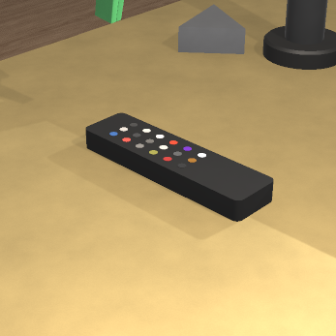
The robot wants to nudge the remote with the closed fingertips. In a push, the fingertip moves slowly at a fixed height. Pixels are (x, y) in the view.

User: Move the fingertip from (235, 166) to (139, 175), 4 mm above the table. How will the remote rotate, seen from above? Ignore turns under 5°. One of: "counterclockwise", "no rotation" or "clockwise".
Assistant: clockwise
